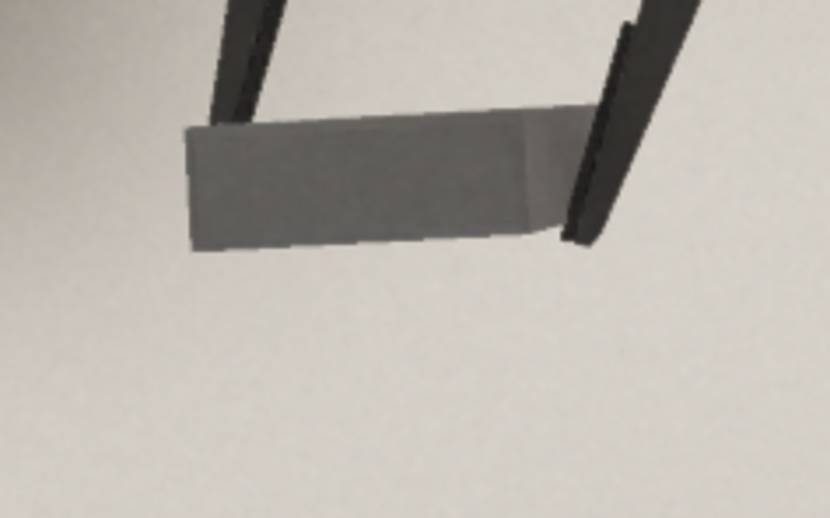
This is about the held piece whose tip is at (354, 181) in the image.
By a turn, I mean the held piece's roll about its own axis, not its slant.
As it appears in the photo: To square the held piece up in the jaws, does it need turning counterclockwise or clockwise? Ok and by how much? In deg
clockwise, 19°
